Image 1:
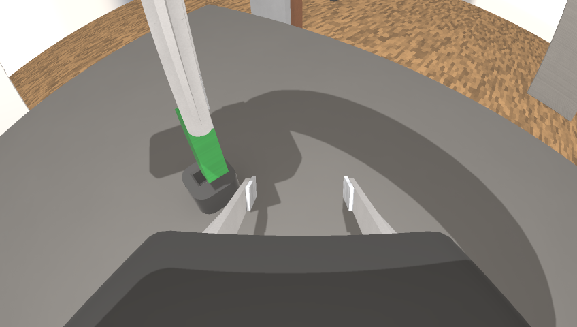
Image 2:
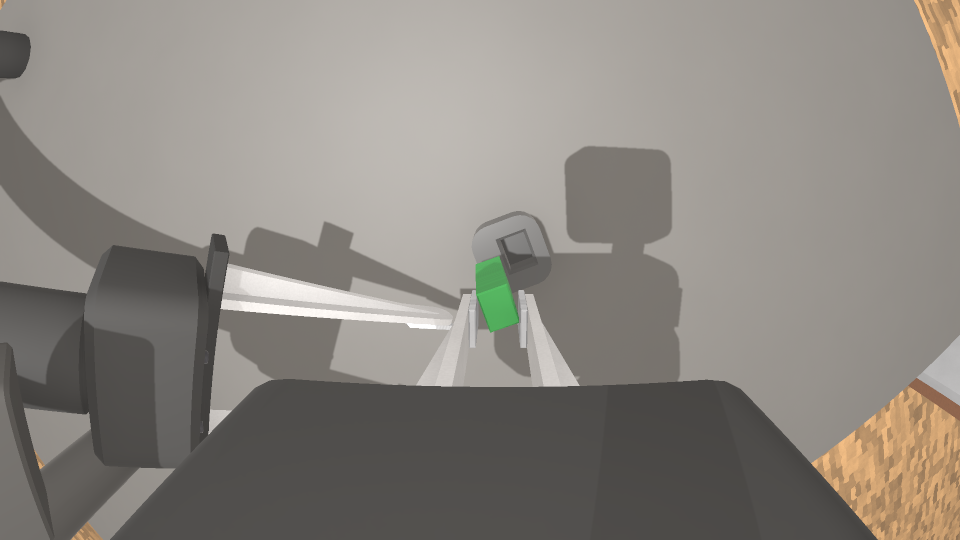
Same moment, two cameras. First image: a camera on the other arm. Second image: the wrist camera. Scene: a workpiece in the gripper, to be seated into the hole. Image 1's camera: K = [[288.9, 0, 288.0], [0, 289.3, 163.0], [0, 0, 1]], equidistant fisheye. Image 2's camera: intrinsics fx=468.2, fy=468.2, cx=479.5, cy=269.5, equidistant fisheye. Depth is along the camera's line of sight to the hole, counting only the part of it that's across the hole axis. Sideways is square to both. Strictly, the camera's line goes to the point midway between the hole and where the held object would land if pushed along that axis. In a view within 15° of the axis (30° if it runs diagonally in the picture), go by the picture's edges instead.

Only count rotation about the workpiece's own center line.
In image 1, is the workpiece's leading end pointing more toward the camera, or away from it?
away
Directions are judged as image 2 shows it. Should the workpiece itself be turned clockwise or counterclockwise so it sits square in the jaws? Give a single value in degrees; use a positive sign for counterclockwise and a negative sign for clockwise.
-19
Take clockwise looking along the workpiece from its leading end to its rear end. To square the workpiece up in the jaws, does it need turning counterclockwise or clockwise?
counterclockwise
